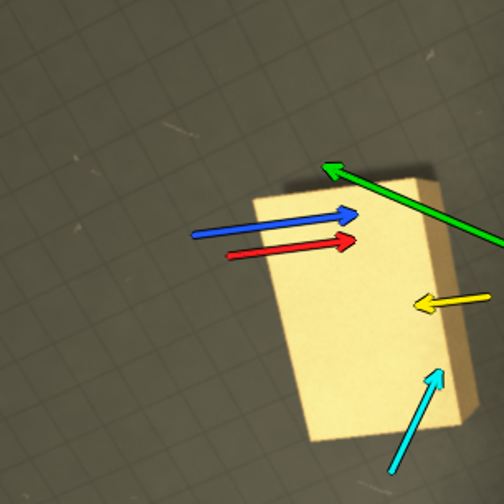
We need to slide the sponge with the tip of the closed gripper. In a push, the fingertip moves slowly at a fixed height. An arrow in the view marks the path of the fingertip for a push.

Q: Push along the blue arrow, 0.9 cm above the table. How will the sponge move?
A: It slides, and turns clockwise by about 25° (seen from above).
